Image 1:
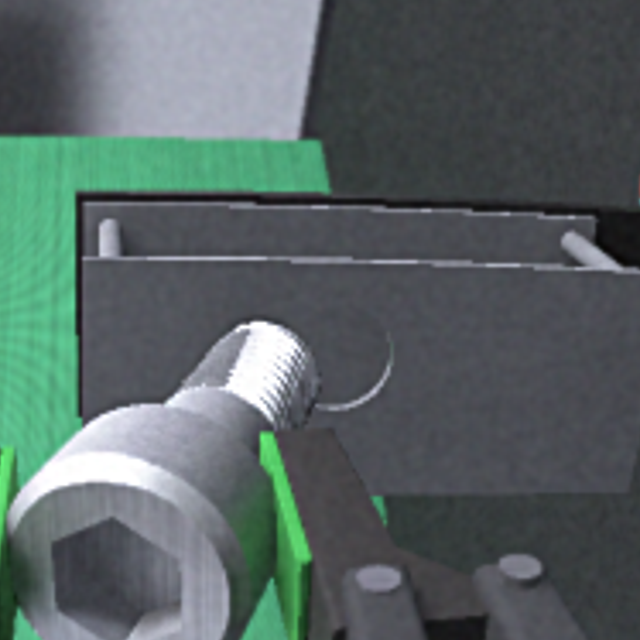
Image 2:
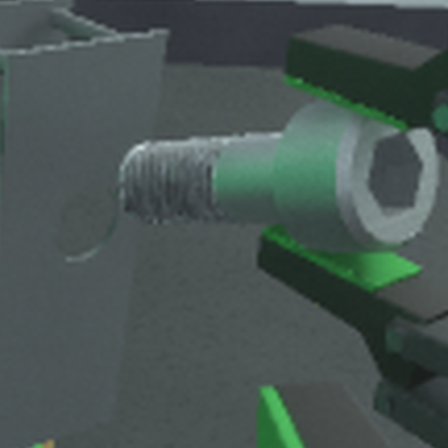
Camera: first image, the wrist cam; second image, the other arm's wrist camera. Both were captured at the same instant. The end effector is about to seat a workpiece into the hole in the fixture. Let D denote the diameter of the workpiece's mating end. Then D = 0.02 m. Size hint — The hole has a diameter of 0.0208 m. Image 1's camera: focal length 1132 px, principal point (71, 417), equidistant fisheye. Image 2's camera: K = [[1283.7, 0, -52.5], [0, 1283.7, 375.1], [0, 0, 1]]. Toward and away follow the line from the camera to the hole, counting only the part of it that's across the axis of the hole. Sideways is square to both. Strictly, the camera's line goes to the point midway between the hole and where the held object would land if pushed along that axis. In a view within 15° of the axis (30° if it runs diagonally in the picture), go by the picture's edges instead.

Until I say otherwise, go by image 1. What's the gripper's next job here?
Tilt the workpiece's tail end 18.4° to the right and 11.5° further from the camera, pivoting on its tip. Move the workpiece 13.1 mm to the right and 9.9 mm further from the camera. Then guide it straight in.
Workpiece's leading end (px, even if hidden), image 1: (265, 376)
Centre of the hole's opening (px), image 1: (338, 359)
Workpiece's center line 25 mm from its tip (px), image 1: (226, 432)
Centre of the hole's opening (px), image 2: (87, 222)
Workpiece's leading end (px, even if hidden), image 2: (146, 183)
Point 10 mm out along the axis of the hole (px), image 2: (112, 237)
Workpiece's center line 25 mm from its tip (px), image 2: (221, 181)
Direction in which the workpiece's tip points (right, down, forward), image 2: [-0.56, -0.10, 0.82]
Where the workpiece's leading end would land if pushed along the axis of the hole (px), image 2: (104, 161)
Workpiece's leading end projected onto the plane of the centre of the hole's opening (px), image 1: (253, 341)
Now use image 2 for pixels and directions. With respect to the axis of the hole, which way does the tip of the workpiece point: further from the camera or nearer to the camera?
Further
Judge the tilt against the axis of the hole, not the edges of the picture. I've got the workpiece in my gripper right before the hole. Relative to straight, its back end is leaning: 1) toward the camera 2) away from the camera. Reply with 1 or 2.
1
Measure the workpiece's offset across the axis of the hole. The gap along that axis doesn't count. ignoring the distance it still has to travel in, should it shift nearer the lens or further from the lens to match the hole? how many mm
further from the lens, 5.5 mm
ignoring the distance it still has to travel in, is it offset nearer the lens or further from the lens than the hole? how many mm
nearer the lens, 5.5 mm
